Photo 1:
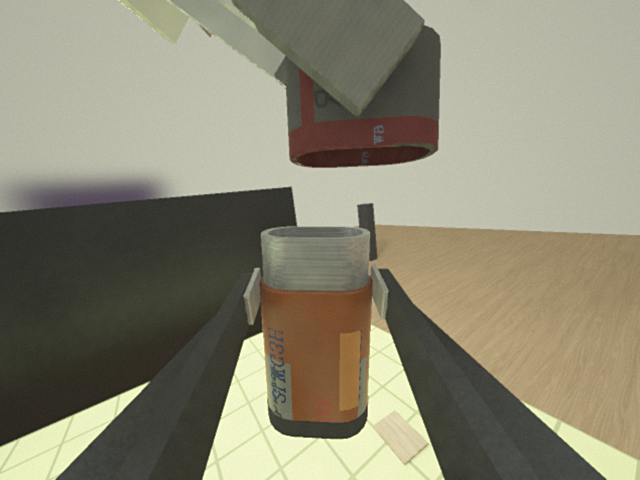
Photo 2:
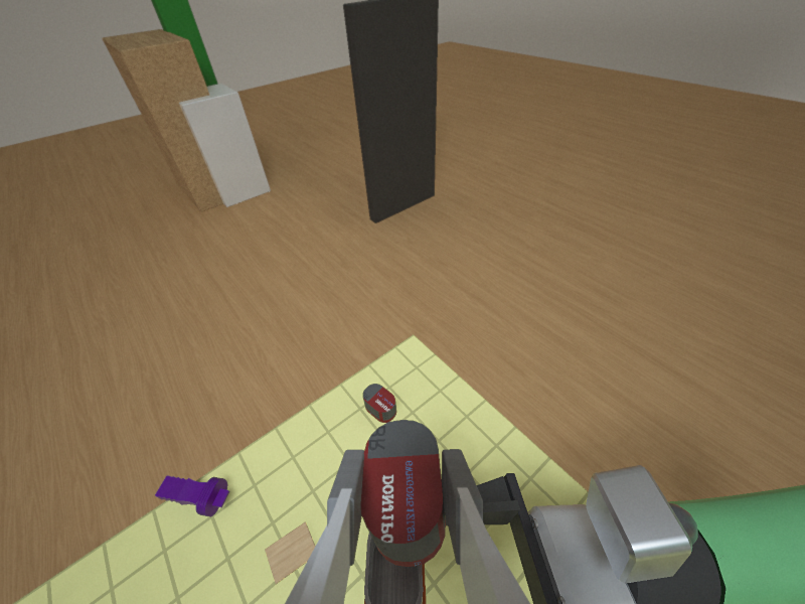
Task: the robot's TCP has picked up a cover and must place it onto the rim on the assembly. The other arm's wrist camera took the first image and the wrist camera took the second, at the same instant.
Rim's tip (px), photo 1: [315, 231]
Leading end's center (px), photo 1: [360, 158]
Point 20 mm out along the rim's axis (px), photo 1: [314, 178]
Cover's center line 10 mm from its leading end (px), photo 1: [359, 127]
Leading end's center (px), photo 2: [408, 502]
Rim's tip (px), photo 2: [393, 564]
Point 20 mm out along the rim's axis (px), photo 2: [391, 549]
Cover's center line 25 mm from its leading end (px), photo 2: [402, 478]
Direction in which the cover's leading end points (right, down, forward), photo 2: [0.11, 0.75, 0.65]
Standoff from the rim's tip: 26 mm
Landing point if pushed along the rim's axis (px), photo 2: [409, 525]
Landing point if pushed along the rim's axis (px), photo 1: [358, 235]
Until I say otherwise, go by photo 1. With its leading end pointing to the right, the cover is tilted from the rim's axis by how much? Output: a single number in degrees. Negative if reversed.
2
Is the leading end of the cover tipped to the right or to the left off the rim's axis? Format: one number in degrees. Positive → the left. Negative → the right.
-2
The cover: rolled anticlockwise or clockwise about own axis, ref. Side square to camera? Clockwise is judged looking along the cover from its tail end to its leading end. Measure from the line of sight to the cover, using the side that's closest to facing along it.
Anticlockwise
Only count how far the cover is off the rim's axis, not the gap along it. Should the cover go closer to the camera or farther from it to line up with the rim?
Farther
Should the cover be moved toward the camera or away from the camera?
away from the camera
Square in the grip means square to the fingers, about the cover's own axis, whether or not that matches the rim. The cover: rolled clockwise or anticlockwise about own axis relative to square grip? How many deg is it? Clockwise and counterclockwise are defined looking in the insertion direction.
0°
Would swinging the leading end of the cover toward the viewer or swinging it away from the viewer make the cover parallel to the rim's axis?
Away
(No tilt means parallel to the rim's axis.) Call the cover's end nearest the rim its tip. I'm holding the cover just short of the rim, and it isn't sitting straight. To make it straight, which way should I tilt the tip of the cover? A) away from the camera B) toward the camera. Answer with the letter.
A
